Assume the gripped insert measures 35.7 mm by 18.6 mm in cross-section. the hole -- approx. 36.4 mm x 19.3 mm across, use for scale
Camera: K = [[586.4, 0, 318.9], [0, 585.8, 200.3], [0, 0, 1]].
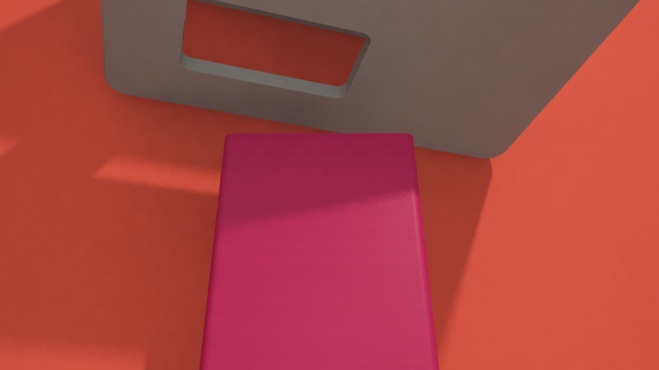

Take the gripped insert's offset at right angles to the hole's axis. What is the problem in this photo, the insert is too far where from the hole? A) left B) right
B
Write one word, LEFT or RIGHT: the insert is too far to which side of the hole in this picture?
RIGHT
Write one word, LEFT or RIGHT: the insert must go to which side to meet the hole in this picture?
LEFT
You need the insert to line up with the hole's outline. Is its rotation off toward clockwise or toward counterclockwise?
It's off toward counterclockwise.
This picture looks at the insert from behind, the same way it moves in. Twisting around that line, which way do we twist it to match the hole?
Clockwise.
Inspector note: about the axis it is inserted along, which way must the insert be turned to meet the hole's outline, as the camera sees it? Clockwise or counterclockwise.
clockwise
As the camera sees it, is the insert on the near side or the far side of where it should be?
the far side
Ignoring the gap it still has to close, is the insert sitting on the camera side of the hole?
No
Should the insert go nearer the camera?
Yes
